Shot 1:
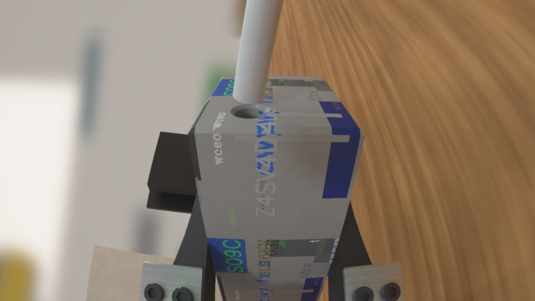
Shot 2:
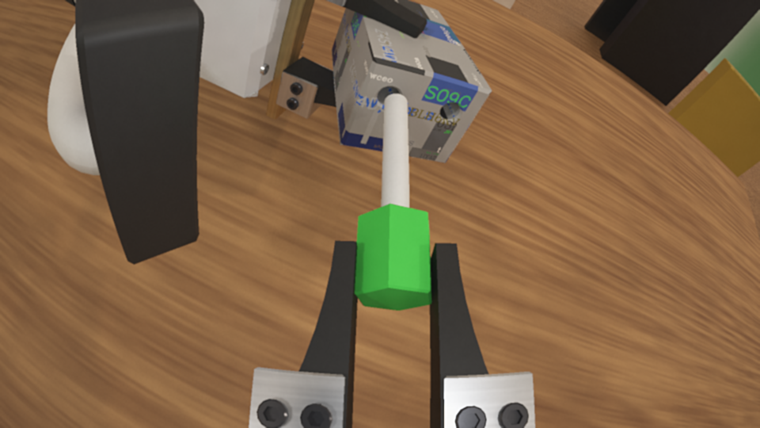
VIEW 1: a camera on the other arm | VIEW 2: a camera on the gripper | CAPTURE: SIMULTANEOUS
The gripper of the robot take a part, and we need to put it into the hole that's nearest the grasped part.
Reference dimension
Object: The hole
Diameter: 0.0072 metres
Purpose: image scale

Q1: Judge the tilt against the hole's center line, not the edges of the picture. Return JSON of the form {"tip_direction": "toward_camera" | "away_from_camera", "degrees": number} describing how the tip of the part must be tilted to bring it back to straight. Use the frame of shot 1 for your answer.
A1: {"tip_direction": "toward_camera", "degrees": 7}
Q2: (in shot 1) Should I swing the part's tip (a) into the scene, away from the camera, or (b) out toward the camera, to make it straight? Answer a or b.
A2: b
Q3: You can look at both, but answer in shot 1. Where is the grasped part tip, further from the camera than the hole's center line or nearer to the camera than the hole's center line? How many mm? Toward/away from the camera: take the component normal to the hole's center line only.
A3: 1.7 mm further
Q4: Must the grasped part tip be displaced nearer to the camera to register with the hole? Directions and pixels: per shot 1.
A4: Yes
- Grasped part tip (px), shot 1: (248, 96)
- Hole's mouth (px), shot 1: (250, 110)
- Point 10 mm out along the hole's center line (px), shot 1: (249, 66)
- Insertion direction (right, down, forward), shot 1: [-0.01, 0.86, 0.50]
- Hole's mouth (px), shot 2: (388, 97)
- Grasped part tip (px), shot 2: (395, 102)
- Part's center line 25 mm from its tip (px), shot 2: (395, 166)
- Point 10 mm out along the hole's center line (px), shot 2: (394, 116)
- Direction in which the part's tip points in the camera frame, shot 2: [0.03, -0.86, 0.51]
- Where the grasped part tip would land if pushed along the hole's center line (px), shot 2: (394, 97)
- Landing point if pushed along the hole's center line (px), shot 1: (248, 108)
